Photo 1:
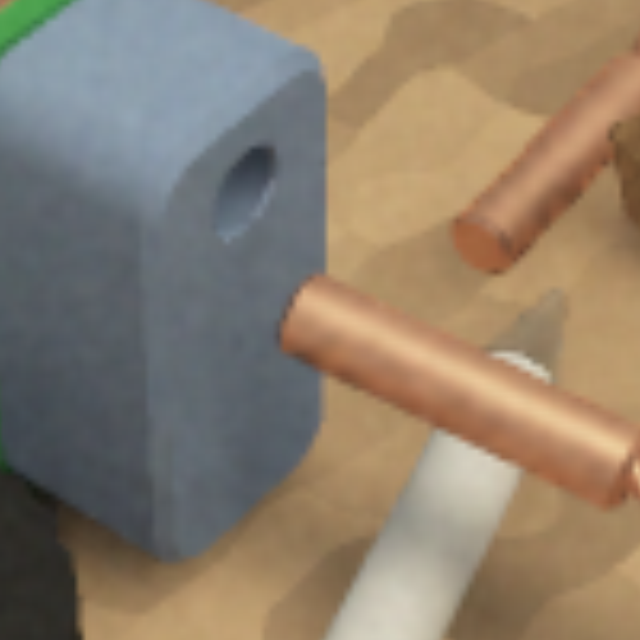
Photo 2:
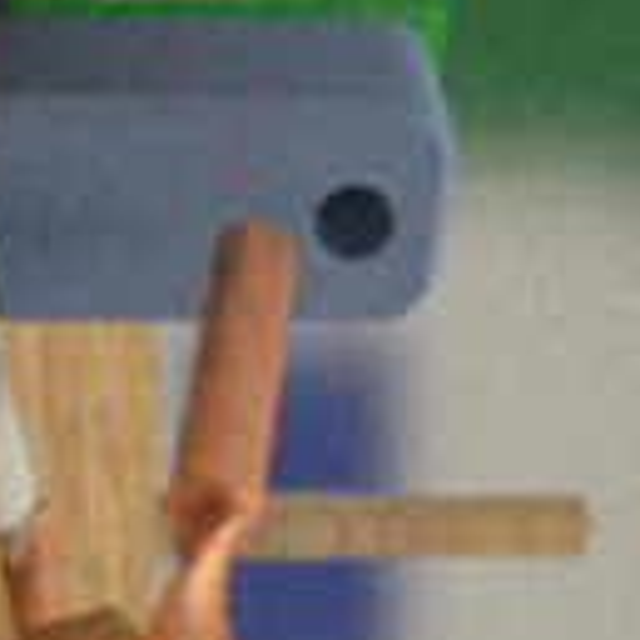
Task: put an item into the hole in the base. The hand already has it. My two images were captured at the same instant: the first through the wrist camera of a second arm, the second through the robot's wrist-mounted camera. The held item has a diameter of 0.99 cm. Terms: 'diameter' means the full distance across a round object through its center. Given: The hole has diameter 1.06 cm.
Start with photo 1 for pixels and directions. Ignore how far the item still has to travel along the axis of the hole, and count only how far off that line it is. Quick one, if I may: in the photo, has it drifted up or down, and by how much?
Down, 9.0 mm
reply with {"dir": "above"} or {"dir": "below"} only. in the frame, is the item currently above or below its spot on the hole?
{"dir": "below"}
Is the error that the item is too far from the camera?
Yes
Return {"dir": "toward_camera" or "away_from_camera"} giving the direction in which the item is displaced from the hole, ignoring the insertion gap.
{"dir": "away_from_camera"}
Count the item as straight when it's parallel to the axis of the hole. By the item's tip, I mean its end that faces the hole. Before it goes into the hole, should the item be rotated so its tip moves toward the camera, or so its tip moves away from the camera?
It should be rotated so its tip moves away from the camera.
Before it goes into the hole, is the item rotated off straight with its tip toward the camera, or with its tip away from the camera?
It's rotated with its tip toward the camera.
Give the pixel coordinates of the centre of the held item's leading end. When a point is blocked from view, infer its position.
(294, 308)
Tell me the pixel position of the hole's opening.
(245, 191)
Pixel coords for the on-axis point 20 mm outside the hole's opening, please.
(391, 267)
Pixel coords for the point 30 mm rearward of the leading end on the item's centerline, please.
(534, 425)
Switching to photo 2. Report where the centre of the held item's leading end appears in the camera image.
(256, 248)
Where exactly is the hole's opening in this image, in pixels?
(352, 224)
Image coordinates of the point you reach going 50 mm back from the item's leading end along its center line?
(201, 582)
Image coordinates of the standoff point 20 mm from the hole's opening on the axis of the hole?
(365, 313)
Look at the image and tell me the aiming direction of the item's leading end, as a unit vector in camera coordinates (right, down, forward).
[0.11, -0.81, 0.57]
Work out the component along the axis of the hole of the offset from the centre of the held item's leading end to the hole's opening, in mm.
7.6 mm
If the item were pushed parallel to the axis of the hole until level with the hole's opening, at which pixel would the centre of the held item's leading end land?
(254, 216)
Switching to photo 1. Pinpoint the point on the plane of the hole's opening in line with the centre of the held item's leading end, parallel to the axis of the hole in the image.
(241, 280)
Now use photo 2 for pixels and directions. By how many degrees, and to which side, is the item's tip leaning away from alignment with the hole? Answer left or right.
8.6 degrees, right
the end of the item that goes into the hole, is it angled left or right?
right
